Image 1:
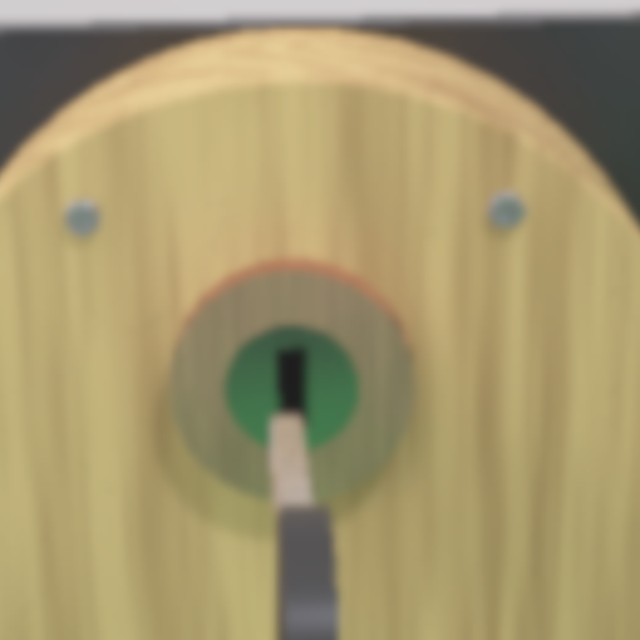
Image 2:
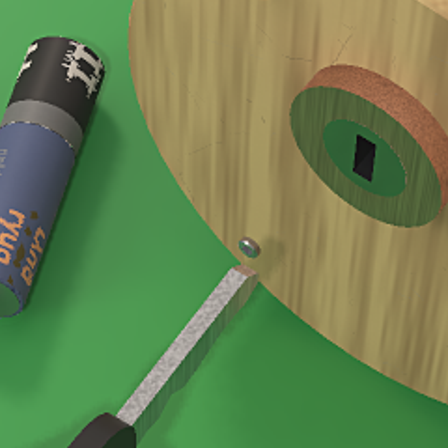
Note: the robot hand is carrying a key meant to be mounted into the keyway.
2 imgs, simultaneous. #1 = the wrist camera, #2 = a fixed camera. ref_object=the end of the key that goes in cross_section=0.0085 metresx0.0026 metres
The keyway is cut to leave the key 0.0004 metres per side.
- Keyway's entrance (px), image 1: (292, 389)
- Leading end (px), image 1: (285, 448)
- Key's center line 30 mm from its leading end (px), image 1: (299, 592)
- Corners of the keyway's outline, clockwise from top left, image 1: (275, 348), (306, 347), (308, 429), (277, 429)
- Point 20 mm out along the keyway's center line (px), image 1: (290, 458)
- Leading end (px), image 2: (250, 273)
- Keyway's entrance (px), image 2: (364, 158)
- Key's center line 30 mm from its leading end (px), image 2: (127, 431)
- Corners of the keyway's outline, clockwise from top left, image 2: (357, 133), (376, 144), (371, 182), (353, 171)
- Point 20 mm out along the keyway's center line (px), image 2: (282, 253)
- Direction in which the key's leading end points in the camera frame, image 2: [0.57, -0.75, 0.33]
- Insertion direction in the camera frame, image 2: [0.61, -0.73, 0.31]
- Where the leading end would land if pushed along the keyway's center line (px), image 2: (365, 140)
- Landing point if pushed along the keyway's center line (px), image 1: (289, 353)
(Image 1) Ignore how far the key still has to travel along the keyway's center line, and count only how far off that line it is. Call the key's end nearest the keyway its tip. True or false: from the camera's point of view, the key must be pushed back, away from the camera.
True
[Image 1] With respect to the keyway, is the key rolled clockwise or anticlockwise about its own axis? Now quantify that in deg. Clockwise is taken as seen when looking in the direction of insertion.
Clockwise, 1°
